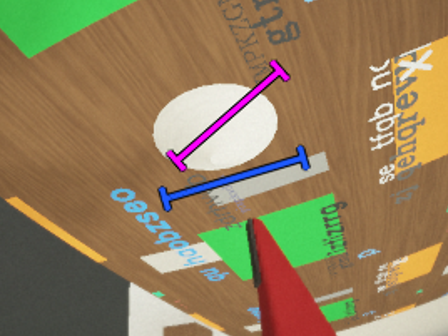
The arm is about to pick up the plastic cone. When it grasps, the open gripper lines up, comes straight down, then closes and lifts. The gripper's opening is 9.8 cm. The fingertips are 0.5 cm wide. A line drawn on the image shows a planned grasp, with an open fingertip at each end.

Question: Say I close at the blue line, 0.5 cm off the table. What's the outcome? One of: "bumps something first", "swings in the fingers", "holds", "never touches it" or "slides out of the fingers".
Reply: never touches it
